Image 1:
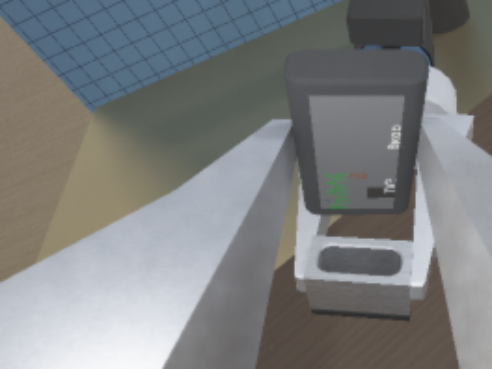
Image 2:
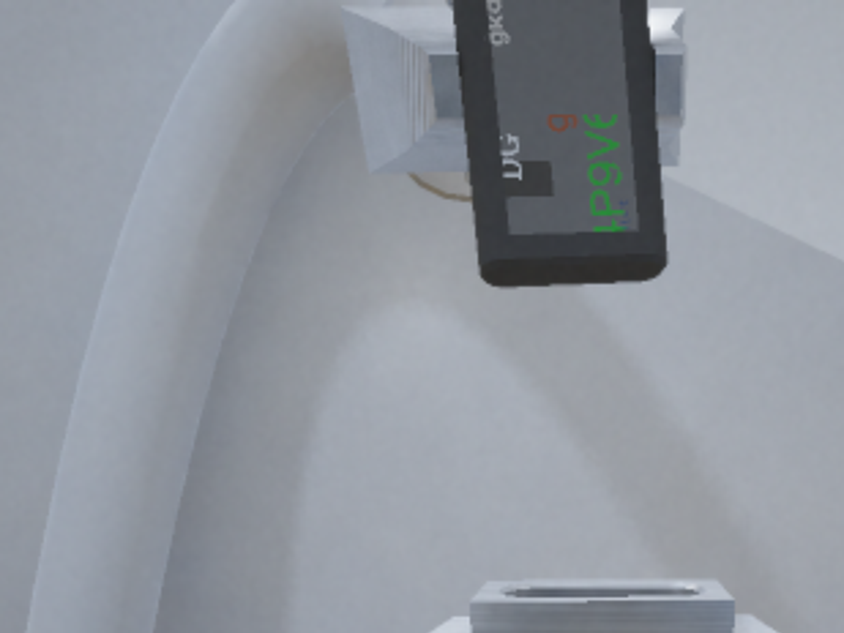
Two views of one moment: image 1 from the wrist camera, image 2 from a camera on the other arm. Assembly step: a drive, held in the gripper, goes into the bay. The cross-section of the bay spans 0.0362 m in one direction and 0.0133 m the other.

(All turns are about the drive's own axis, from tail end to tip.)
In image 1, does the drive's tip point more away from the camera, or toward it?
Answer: Away
